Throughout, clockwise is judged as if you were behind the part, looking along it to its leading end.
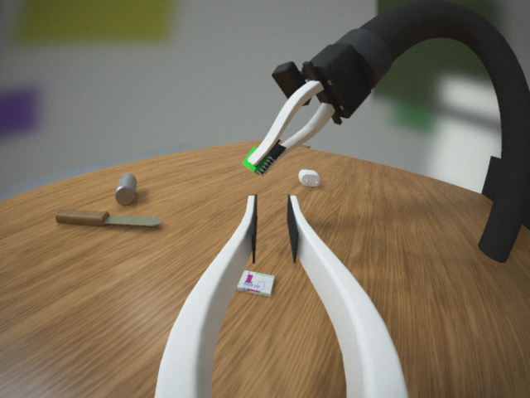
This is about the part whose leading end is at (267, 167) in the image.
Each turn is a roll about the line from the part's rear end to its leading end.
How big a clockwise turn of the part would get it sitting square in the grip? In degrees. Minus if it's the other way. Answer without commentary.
-9
